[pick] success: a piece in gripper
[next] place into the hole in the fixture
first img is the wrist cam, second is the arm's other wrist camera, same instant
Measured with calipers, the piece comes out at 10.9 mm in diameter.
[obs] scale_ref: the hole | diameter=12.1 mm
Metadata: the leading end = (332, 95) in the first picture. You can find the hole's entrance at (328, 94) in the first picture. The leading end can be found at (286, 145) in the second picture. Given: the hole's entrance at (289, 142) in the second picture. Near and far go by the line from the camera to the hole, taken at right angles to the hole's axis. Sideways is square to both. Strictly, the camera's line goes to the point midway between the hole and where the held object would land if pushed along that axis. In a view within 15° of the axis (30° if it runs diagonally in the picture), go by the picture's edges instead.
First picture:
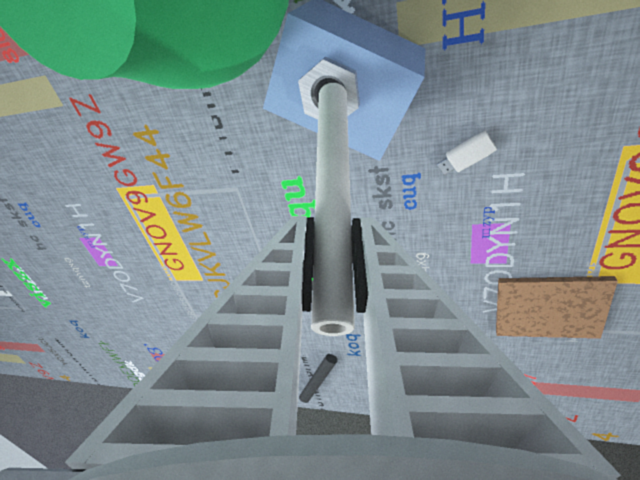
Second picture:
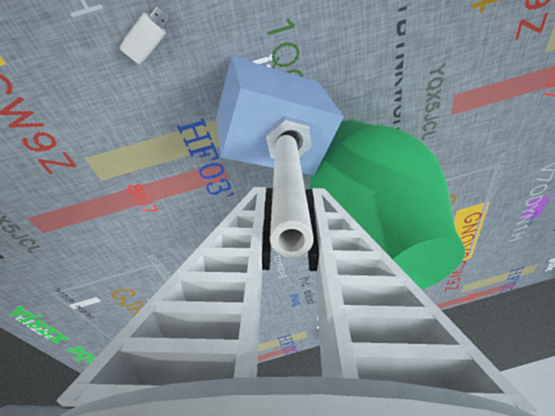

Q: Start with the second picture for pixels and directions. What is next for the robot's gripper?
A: Swing the piece's back end 4 degrees right and 20 degrees away from the camera, pivoting on its leading end. Shift the piece 2 mm right. Then slide it straight in.
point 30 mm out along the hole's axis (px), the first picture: (310, 123)
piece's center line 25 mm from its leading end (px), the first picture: (332, 138)
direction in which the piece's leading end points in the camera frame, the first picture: [0.02, -0.83, 0.56]
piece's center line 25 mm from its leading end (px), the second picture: (286, 159)
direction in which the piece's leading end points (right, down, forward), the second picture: [0.01, -0.42, 0.91]
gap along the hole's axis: 2 mm
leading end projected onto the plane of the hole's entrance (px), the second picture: (285, 143)
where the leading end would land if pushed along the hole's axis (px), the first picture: (333, 93)

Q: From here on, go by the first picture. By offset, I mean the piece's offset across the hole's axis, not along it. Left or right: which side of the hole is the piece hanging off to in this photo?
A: right

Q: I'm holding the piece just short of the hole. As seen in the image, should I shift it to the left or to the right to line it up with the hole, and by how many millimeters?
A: To the left, 2 mm
